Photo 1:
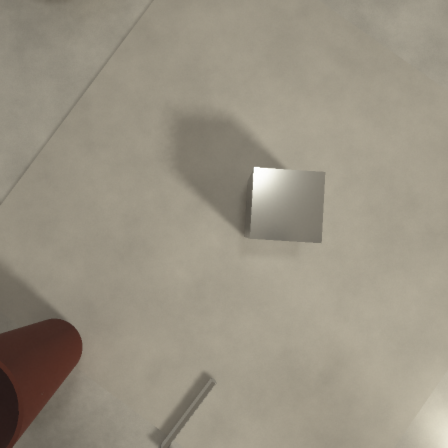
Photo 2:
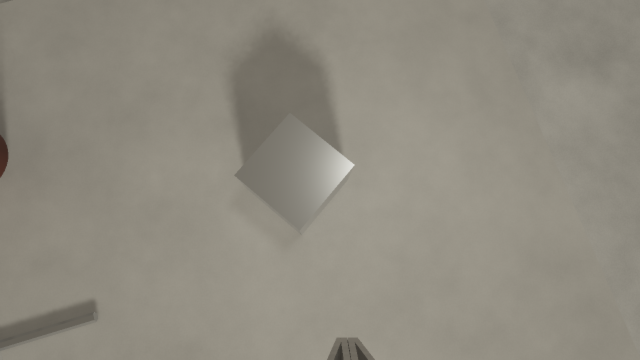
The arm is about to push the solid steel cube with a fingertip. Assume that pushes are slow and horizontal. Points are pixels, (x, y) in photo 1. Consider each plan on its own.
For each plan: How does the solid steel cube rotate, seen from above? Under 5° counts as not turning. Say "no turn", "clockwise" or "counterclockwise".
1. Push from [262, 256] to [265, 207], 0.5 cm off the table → clockwise
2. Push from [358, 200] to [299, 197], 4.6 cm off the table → counterclockwise
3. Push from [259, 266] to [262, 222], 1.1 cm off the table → clockwise
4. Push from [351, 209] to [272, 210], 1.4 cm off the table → no turn
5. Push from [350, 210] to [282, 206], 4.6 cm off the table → no turn
